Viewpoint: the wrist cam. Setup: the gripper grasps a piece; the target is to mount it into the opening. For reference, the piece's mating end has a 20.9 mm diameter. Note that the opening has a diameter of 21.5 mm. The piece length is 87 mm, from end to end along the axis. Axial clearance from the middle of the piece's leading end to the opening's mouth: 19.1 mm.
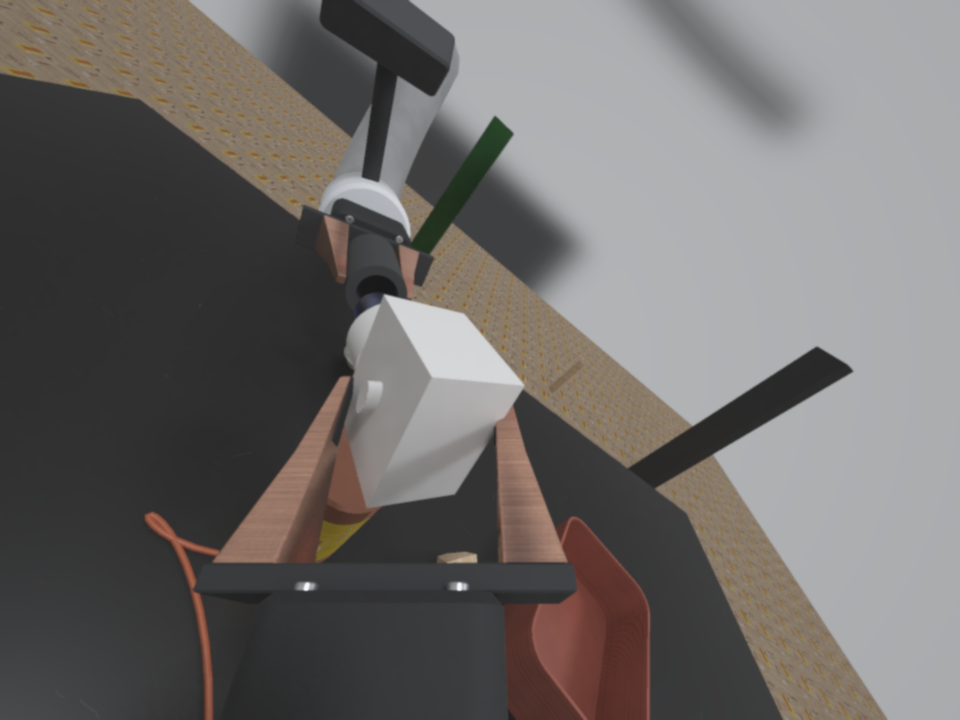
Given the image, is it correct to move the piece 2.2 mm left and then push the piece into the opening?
No. That move goes the wrong way. Tilt the piece's tail end 10 deg left and 4 deg closer to the camera, pivoting on its tip. Shift the piece 2.2 mm right. Then guide it straight in.
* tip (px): x=375, y=311
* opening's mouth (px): x=377, y=294
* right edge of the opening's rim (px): x=397, y=292
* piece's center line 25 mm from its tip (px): x=390, y=339
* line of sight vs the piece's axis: 33 deg
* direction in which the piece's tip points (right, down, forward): [-0.45, -0.59, 0.67]
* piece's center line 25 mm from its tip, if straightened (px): x=379, y=338
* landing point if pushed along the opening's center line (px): x=372, y=294
